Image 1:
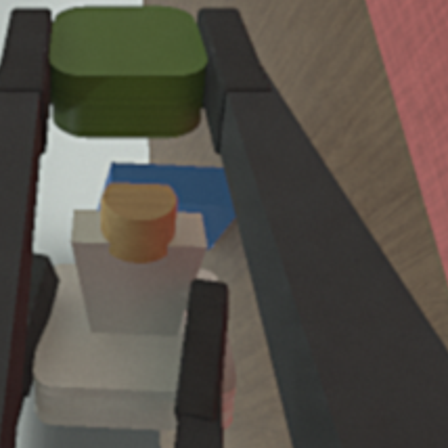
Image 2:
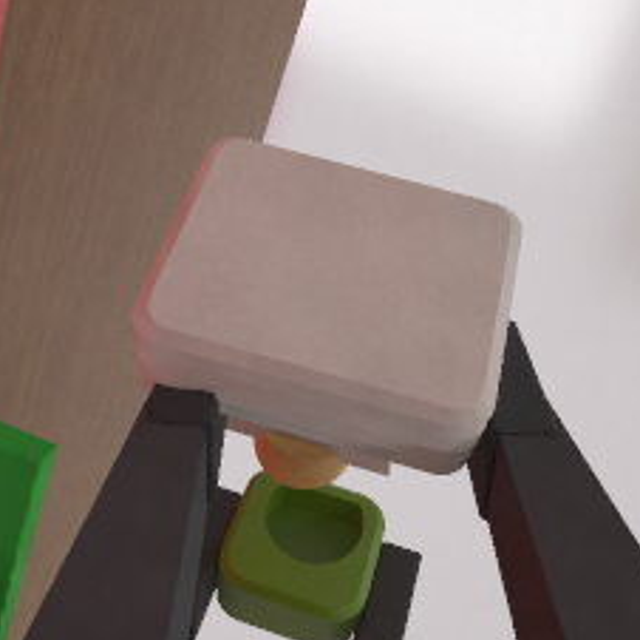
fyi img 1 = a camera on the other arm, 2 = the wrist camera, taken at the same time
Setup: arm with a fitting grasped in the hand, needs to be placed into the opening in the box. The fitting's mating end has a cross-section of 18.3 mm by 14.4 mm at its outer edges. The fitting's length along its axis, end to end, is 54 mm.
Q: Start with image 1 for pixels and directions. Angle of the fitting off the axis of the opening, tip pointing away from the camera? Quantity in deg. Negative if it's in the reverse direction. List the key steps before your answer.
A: Tip at (139, 196)
50 mm back along its center line: (131, 352)
If it were straight, that would be at (132, 337)
The difference has a component of 15.6 px closer to the camera
At about 3.3 px/mm, that's 15.6 / 3.3 = 4.7 mm
Its rear end leans asin(4.7 / 50) = 5° that way, so its tip points farther from the camera
=> 5

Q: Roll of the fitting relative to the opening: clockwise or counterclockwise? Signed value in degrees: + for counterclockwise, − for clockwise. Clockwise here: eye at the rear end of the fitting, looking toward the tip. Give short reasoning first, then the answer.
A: Across its tip, its midline runs from (103, 195) to (175, 197)
Matched to the opening, that would run from (103, 196) to (175, 196)
So it's rolled about 2° counterclockwise
=> 2

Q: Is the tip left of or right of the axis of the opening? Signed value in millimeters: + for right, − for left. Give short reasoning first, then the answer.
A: Tip at (139, 196), opening at (119, 89)
Gap along the axis ≈ 28.6 mm
Pushed straight in, it lands at (143, 96)
Its miss has a component of 24.0 px right
Scale that way ≈ 4.5 px/mm
Offset = 24.0 / 4.5 = 5.3 mm
=> 5.3

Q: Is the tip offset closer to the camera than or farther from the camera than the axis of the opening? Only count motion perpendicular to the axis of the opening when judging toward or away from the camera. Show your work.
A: Image 1: tip at (139, 196), opening at (119, 89)
Image 2: tip at (302, 445), opening at (314, 517)
Let g be the gap along the axis, d the offset away from image 1's camera, and s the offset to the right in image 1
s ≈ 5.3 mm
In image 1 it looks 25.3 mm out along the axis: 0.84 g - 0.55 d + 0.01 s = 25.3
In image 2 it looks 12.1 mm out along the axis: 0.5 g + 0.87 d - 0.01 s = 12.1
Solving: g = 28.5 mm, d = -2.4 mm
=> closer

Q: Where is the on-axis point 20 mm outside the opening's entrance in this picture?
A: (118, 160)

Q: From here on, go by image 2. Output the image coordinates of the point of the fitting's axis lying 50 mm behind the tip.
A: (336, 276)

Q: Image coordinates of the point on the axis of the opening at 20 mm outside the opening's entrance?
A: (327, 466)

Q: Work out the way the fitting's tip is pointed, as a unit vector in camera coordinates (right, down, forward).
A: [-0.09, 0.60, 0.80]

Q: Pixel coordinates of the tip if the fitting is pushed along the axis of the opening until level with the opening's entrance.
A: (287, 521)
